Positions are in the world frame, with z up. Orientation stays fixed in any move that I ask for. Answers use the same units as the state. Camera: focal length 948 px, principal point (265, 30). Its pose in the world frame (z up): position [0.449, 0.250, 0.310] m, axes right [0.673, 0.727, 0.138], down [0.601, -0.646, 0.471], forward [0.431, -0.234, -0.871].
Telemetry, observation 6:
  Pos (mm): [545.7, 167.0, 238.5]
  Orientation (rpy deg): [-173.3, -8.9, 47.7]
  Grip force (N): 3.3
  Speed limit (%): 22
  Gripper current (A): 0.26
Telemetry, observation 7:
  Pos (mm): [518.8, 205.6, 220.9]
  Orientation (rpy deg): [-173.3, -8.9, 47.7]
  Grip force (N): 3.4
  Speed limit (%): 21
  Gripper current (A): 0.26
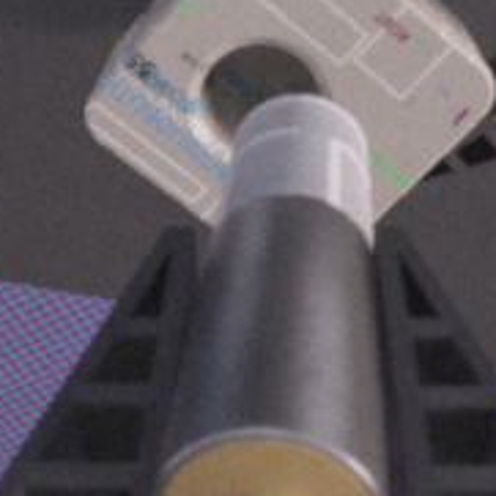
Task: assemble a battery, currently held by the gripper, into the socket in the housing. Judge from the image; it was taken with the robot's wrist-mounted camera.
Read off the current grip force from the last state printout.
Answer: 3.4 N
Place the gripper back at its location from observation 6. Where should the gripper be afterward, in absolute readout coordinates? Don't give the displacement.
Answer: [545.7, 167.0, 238.5]
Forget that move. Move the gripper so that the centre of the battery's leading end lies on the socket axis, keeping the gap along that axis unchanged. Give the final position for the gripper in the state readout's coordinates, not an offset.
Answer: [514.4, 200.5, 219.9]
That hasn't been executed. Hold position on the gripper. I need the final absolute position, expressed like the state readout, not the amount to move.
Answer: [518.8, 205.6, 220.9]
